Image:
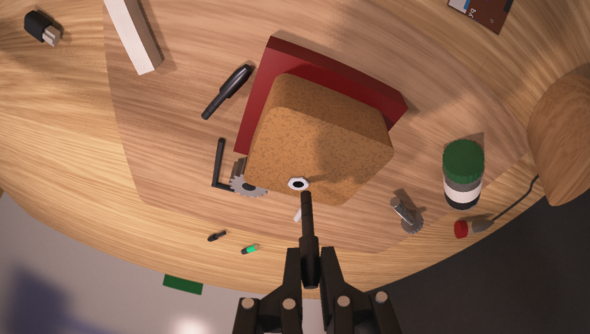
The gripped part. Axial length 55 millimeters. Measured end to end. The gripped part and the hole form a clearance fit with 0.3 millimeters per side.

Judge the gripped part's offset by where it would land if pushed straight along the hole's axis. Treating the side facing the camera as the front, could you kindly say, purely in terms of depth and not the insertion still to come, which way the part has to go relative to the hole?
Toward the back
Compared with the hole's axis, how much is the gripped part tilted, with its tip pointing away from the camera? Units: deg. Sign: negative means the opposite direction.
3
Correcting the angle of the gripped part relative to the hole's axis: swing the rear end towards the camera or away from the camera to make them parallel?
Away
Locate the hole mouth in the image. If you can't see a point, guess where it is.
[298, 184]
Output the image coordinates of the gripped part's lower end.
[305, 192]
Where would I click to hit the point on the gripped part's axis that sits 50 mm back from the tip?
[310, 276]
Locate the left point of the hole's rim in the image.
[292, 184]
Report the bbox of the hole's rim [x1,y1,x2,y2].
[292, 181, 304, 187]
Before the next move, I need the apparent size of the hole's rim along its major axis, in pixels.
11 px
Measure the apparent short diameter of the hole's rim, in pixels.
7 px
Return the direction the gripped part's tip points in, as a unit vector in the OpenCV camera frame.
[-0.01, -0.74, 0.68]
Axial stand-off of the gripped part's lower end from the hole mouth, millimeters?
7.1 mm
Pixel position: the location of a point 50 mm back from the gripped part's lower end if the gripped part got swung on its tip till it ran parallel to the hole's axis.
[302, 278]
